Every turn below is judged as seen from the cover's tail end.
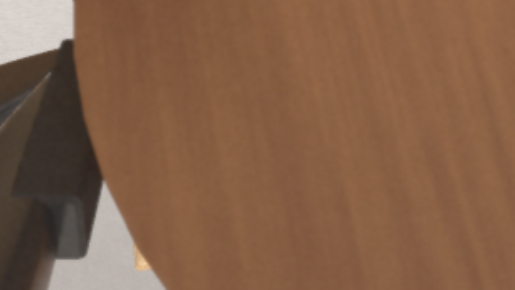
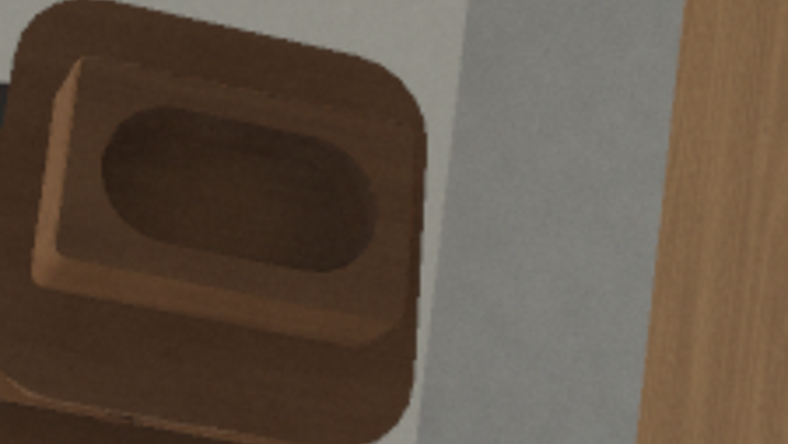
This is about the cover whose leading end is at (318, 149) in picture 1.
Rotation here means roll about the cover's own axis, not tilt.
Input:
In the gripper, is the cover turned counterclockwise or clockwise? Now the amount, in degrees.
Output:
Counterclockwise, 12 degrees
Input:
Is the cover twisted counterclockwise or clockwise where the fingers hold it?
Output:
Counterclockwise
